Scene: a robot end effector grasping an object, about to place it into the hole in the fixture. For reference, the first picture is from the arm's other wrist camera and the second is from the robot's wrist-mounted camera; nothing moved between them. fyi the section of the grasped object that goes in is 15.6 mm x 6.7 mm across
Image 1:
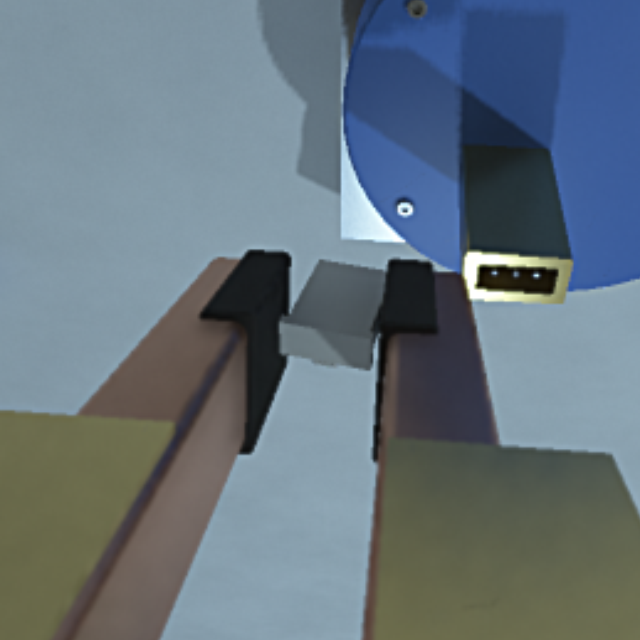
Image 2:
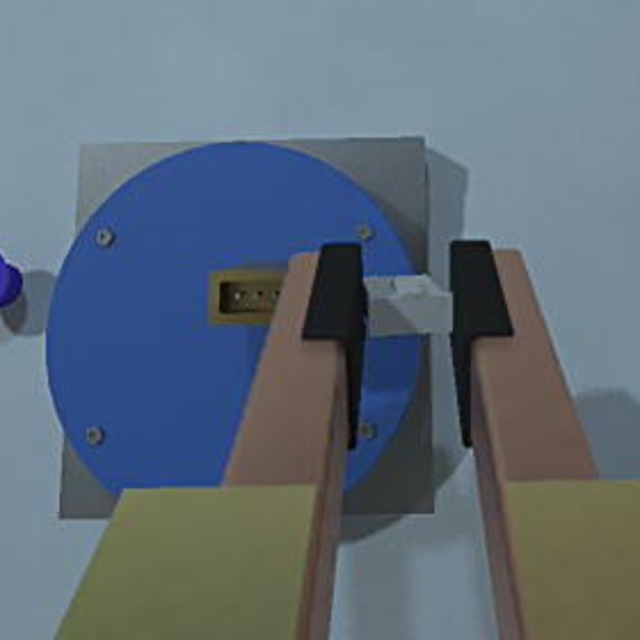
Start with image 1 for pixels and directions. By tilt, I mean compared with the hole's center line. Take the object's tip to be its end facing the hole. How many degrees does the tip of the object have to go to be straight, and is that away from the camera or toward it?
8°, toward the camera

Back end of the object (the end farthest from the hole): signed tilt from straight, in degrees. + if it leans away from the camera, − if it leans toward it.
-8°

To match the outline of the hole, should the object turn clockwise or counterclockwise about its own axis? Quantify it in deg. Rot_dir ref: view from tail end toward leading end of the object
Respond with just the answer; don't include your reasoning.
0°

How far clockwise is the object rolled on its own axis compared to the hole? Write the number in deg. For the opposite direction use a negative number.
0

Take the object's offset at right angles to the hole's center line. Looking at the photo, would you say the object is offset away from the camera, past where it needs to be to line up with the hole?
No

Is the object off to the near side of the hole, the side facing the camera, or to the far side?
near

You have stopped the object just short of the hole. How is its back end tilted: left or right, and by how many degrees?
Left, 9°

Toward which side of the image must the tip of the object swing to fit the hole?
Left
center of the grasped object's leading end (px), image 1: (355, 278)
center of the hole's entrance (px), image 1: (516, 279)
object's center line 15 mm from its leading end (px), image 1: (335, 322)
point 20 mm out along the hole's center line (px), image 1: (524, 353)
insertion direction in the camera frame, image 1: [0.06, -0.60, 0.80]
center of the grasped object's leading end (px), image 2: (394, 290)
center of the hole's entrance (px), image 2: (254, 296)
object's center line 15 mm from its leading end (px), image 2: (405, 306)
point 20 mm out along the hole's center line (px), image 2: (234, 307)
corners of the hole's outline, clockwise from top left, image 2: (219, 281), (289, 279), (289, 312), (218, 314)
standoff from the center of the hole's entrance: 1.8 mm
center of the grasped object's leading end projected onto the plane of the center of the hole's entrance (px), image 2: (394, 289)
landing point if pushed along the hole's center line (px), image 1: (356, 272)

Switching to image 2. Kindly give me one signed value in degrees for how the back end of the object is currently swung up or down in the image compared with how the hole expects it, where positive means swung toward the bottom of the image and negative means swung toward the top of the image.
+7°
